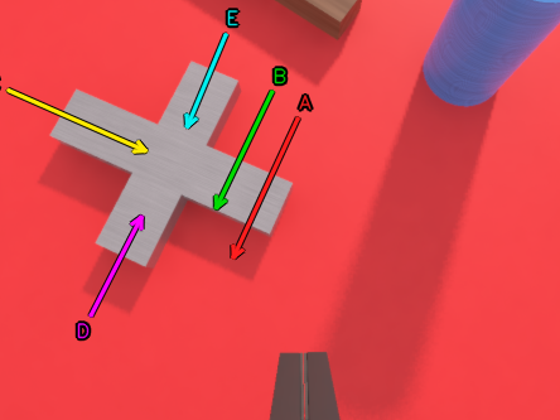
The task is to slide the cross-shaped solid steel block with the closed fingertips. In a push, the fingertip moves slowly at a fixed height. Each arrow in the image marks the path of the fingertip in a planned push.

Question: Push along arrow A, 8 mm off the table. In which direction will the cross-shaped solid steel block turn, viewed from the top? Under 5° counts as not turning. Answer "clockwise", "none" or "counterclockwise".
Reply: clockwise
